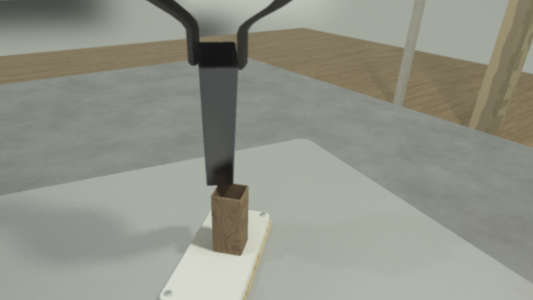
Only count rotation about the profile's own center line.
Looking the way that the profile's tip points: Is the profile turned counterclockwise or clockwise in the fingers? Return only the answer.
Counterclockwise
